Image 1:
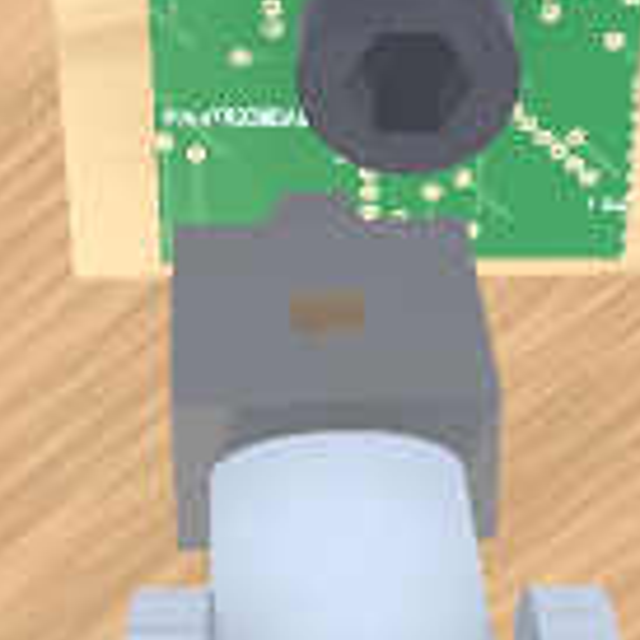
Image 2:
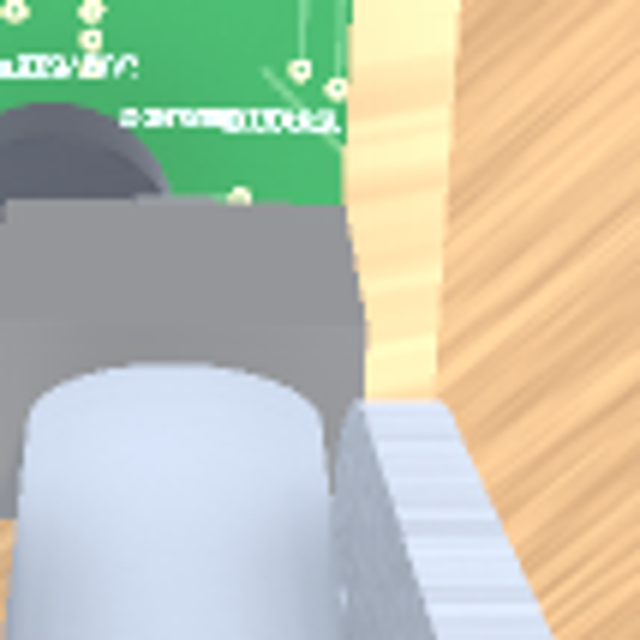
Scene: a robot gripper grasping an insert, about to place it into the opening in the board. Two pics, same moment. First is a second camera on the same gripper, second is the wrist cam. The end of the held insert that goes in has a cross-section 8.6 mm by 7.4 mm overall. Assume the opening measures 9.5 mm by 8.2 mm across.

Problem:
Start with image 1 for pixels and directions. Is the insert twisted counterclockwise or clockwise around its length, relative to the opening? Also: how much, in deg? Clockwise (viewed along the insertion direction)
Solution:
0°
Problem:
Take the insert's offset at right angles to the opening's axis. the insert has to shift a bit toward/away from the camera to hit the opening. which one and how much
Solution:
toward, 4 mm
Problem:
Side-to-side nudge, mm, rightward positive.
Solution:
7 mm
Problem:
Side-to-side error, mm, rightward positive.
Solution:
-7 mm
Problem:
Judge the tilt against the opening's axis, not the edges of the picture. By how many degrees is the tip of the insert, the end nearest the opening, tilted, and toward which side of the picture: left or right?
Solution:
3° to the left
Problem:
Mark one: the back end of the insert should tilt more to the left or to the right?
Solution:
left
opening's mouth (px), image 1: (409, 84)
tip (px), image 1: (314, 235)
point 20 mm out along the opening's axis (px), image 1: (423, 242)
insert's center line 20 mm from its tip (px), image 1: (332, 425)
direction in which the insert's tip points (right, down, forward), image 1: [-0.04, -0.48, 0.88]
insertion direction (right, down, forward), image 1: [0.01, -0.48, 0.88]
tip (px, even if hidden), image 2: (173, 255)
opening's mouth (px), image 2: (52, 261)
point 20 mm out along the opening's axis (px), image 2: (55, 384)
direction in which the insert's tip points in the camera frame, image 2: [-0.01, -0.43, 0.90]
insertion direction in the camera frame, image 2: [-0.06, -0.43, 0.90]
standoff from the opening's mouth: 12 mm
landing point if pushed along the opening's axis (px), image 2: (163, 188)
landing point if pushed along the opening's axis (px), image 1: (313, 141)
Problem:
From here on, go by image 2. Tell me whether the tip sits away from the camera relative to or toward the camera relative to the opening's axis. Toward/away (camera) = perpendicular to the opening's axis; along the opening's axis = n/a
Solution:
toward
